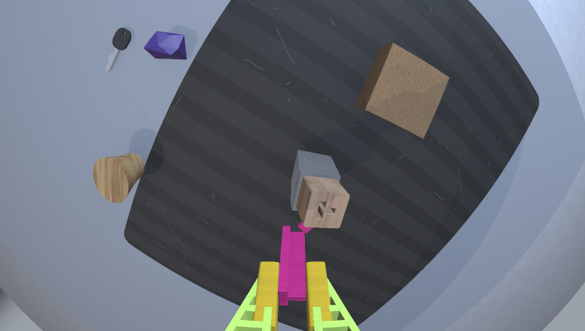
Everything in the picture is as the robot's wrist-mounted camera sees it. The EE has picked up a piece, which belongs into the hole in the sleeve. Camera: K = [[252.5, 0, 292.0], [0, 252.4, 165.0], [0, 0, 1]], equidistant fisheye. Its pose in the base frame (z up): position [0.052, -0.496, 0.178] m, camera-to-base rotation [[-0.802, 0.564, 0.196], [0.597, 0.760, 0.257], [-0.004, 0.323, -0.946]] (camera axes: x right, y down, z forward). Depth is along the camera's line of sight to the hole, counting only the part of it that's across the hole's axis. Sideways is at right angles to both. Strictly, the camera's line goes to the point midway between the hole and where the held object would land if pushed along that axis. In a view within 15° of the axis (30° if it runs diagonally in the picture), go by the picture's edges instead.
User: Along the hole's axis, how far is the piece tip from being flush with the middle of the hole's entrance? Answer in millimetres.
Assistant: 21.1 mm
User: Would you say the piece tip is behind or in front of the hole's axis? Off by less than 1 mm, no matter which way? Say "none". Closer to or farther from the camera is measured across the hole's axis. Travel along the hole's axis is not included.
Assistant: In front
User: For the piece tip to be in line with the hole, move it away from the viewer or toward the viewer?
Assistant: Away
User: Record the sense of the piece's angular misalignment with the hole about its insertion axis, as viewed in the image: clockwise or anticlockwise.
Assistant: anticlockwise
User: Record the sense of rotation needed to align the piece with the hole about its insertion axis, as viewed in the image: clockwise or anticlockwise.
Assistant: clockwise
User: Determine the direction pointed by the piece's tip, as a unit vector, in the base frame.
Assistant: [-0.09, -0.09, -0.99]
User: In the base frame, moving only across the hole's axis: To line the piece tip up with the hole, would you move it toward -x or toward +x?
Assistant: -x
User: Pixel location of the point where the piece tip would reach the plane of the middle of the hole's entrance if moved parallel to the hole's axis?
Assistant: (287, 213)
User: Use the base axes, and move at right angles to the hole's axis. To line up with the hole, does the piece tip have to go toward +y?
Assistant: Yes
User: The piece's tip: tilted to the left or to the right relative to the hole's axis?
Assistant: Right
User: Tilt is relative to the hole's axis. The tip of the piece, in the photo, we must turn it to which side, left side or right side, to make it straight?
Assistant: left
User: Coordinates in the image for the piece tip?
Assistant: (293, 233)
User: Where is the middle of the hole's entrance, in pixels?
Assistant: (326, 210)
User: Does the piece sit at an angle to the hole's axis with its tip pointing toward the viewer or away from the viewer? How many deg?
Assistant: 0°
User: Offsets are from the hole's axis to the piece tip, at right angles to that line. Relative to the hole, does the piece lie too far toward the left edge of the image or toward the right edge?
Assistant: It lies too far toward the left edge.
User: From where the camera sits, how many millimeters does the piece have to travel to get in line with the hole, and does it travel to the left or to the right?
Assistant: 23.3 mm, to the right
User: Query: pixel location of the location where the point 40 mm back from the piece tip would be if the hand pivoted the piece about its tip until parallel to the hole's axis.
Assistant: (311, 286)
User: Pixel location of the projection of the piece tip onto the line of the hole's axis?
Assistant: (337, 229)
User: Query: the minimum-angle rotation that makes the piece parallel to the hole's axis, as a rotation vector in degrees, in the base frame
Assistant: [-3, -12, 1]
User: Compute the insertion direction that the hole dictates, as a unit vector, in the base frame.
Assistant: [0.13, -0.14, -0.98]
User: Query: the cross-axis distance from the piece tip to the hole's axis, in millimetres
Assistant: 25.6 mm
